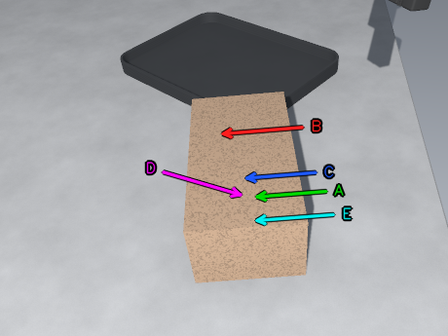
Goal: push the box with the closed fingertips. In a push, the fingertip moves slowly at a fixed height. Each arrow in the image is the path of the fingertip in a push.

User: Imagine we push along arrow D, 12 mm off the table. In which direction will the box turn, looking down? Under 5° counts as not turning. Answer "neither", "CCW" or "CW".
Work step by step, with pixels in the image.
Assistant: The push goes from (163, 172) to (240, 194).
In the image, it goes mostly right.
The center of mass is at (243, 178). Projected to the push's height, it's at (245, 194).
The push's line passes through the center of mass.
Pushing right, through the center of mass, slides it with almost no turn.
Answer: neither
